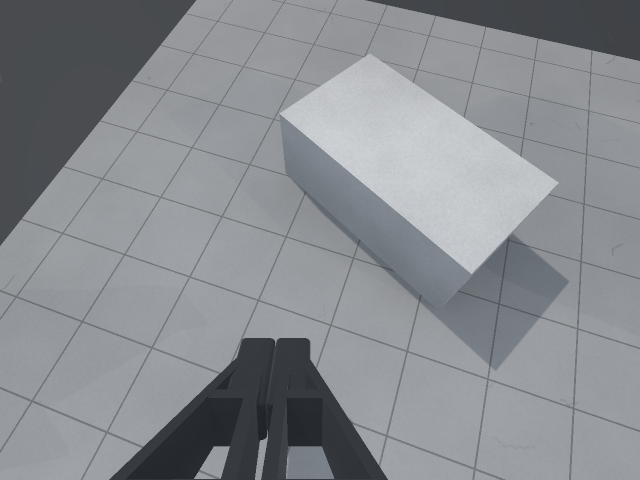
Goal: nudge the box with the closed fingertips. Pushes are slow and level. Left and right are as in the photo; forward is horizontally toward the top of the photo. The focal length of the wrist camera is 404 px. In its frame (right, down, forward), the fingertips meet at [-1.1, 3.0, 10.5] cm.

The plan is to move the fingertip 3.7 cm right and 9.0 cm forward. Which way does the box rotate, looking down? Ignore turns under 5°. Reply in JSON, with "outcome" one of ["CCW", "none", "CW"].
{"outcome": "CW"}
